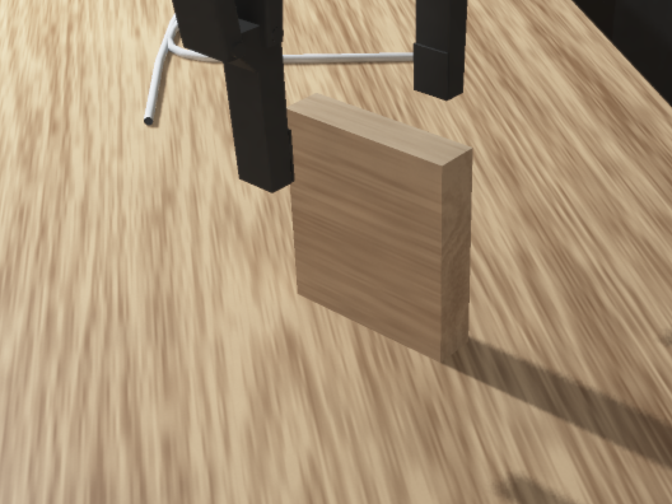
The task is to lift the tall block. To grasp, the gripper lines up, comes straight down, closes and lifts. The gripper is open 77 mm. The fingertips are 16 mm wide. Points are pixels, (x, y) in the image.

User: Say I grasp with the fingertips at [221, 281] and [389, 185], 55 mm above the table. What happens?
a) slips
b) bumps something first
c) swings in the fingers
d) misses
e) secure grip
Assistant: b
